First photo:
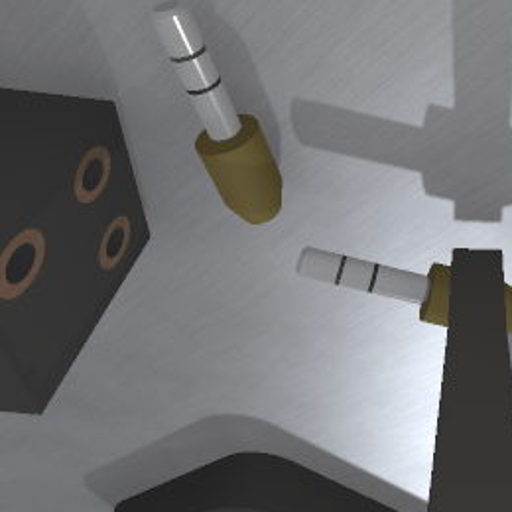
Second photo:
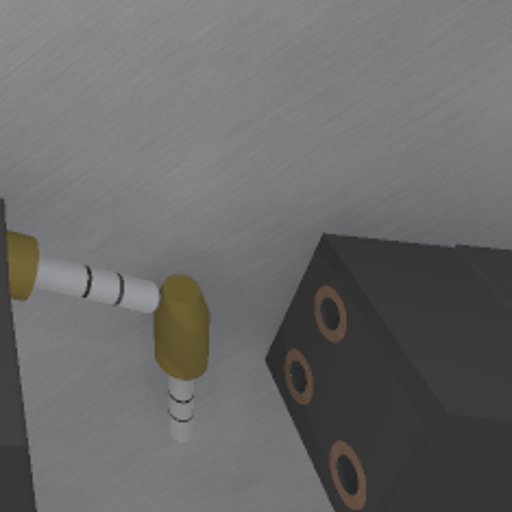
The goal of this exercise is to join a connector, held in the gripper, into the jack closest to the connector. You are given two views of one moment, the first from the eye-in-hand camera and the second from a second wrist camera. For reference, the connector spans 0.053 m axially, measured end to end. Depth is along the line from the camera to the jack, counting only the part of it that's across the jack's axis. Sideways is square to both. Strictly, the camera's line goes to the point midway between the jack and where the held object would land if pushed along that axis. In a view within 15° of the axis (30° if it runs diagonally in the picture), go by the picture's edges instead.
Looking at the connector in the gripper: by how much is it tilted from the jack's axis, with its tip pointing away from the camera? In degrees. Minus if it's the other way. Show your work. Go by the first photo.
If it were straight, the connector would be seen about 79° from end-on
It's seen about 87° from end-on
Its tail end leans 87 - 79 = 8° away from the camera, so its tip points toward the camera
=> -8
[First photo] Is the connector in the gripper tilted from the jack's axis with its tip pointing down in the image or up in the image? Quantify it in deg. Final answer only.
7 deg up
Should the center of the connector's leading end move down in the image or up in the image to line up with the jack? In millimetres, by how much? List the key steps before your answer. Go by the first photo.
Tip at (298,259), jack at (115,242)
Gap along the axis ≈ 40.1 mm
Pushed straight in, it lands at (114,240)
Its miss has a component of 1.8 px up in the image
Scale that way ≈ 4.98 px/mm
Offset = 1.8 / 4.98 = 0.4 mm
=> 0.4 mm down
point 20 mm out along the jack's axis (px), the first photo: (207,251)
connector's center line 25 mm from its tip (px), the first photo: (406,285)
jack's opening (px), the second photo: (329,313)
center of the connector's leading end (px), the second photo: (154,298)
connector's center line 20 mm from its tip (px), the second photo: (70,278)
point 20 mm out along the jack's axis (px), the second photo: (243,305)
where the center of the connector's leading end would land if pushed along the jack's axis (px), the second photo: (328,315)
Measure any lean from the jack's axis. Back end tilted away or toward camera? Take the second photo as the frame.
toward
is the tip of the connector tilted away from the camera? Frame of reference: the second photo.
yes
